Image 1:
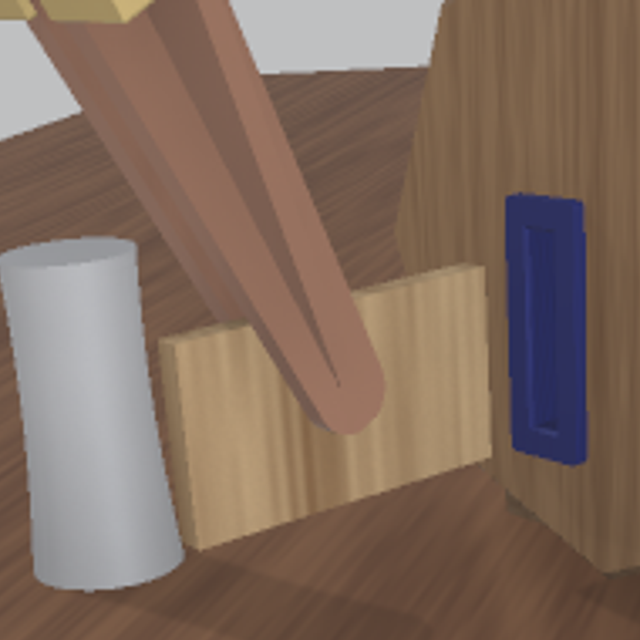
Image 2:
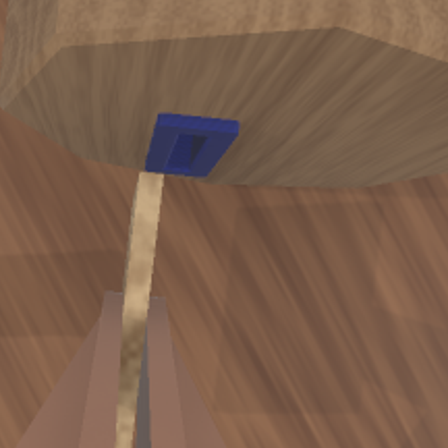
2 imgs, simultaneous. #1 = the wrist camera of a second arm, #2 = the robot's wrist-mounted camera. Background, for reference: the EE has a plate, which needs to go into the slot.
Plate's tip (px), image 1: (479, 361)
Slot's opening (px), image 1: (540, 333)
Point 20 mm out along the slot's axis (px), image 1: (442, 360)
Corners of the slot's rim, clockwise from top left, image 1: (526, 229), (551, 233), (555, 432), (530, 426)
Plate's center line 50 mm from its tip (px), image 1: (215, 436)
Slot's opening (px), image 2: (184, 155)
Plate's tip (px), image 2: (147, 186)
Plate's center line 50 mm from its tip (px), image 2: (120, 413)
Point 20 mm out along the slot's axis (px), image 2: (173, 248)
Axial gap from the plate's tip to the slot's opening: 6.7 mm
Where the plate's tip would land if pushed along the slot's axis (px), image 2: (150, 156)
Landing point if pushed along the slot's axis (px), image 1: (510, 352)
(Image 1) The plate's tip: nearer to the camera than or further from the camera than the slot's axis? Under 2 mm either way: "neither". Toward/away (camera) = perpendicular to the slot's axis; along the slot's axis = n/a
Further
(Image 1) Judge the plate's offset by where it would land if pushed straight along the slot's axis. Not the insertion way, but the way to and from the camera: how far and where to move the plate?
7.9 mm closer to the camera
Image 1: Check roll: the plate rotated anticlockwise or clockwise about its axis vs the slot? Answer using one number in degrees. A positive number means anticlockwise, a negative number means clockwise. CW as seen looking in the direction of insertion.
0
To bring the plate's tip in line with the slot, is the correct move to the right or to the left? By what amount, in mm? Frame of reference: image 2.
Right, 7.2 mm
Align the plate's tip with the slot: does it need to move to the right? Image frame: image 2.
Yes
